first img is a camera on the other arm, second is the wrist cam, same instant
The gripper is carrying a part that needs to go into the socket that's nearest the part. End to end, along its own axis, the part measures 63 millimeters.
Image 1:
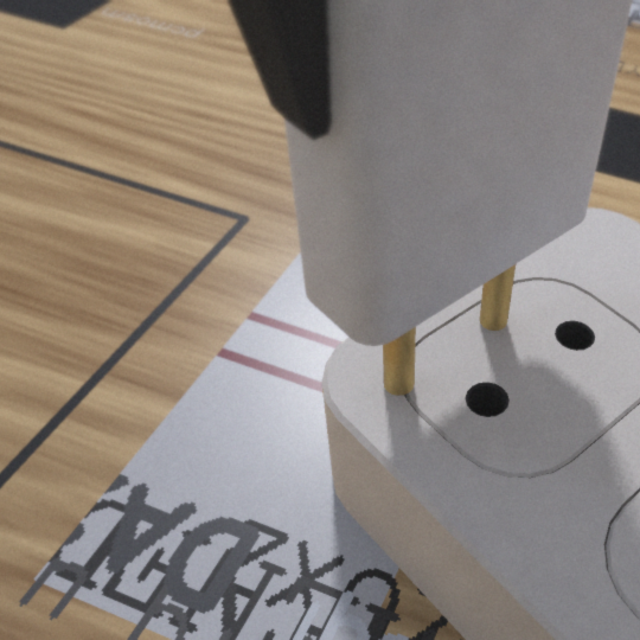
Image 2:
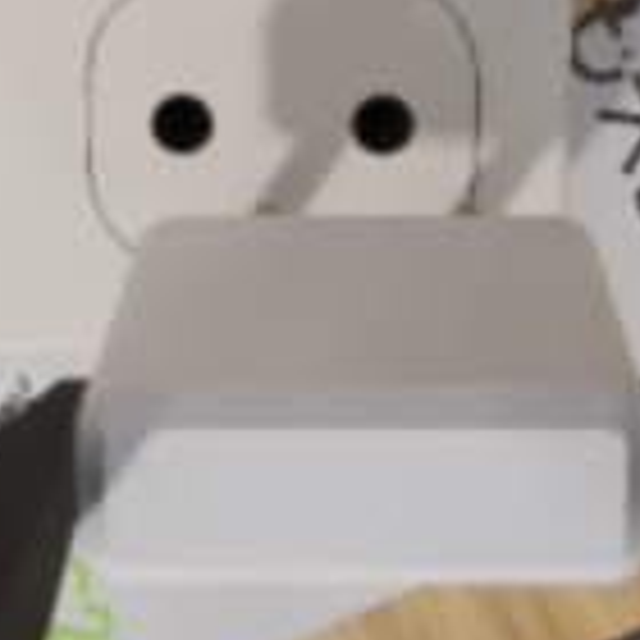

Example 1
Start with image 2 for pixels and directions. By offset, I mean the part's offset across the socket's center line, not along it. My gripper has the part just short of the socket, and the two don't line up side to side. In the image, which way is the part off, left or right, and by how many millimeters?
Right, 9 mm

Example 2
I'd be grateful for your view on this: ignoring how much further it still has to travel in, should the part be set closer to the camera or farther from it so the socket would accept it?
closer

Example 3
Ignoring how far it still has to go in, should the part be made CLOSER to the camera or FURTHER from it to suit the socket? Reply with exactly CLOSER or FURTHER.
CLOSER

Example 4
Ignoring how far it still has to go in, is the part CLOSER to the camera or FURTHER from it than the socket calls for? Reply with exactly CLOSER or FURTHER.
FURTHER
